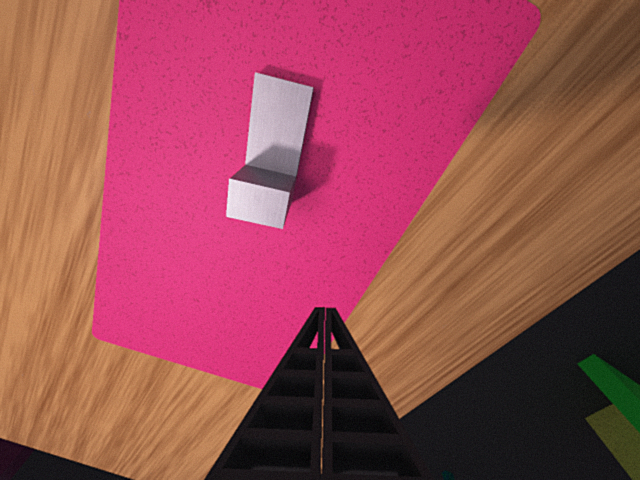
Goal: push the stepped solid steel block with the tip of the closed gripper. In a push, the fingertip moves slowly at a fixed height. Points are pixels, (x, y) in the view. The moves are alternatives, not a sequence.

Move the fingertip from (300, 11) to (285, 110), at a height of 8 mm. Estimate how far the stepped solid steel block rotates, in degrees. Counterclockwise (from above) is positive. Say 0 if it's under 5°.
0

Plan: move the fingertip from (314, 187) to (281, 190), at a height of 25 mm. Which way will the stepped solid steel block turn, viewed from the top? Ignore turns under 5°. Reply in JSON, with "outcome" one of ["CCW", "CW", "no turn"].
{"outcome": "CW"}

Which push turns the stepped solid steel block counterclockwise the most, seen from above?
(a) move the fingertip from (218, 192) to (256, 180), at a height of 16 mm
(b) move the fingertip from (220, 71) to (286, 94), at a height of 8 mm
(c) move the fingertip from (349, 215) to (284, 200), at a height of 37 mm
(a)

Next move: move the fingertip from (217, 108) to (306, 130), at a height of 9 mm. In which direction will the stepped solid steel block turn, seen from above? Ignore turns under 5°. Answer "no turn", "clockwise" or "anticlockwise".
clockwise

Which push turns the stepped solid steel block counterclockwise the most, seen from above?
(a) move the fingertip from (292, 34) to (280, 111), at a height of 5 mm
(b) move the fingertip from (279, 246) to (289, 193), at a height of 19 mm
(b)
